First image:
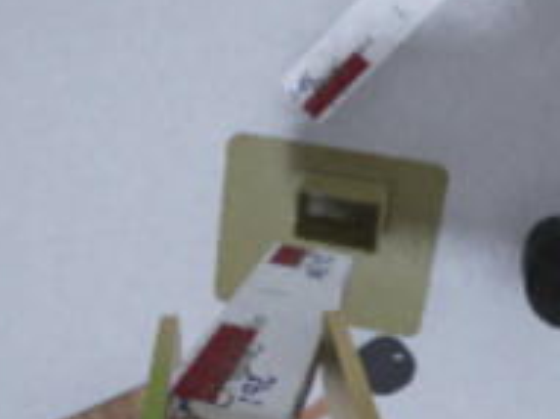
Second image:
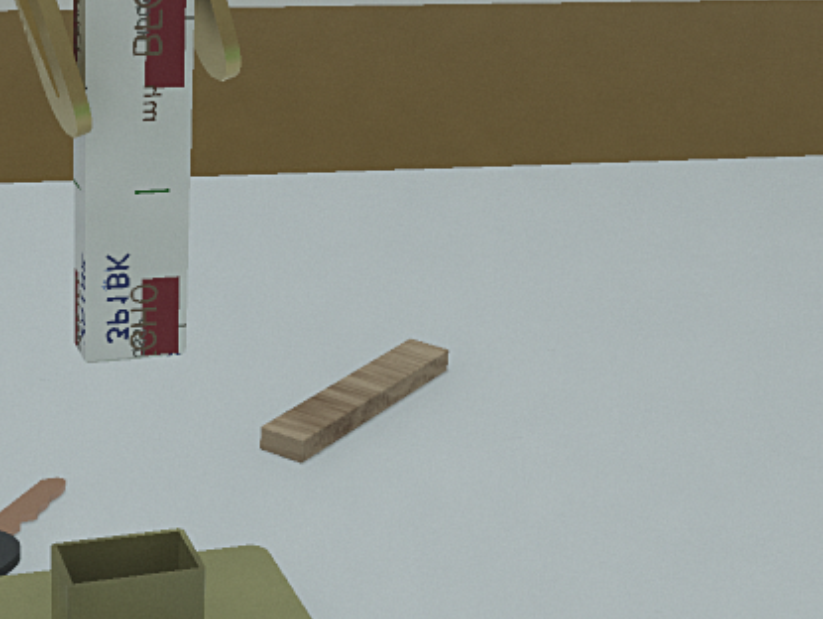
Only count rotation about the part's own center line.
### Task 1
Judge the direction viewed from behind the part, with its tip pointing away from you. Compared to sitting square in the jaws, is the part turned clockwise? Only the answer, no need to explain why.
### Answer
Yes
